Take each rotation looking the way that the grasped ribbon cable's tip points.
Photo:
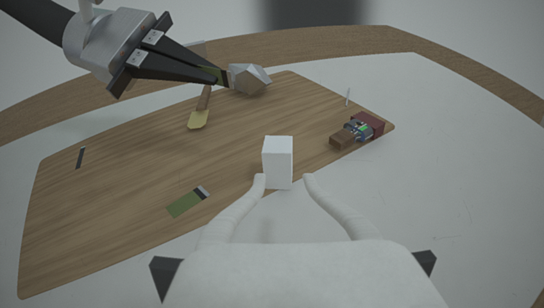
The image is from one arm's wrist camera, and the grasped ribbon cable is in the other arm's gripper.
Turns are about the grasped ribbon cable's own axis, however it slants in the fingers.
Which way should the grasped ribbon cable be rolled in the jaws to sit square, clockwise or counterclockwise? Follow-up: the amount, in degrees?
clockwise, 15°
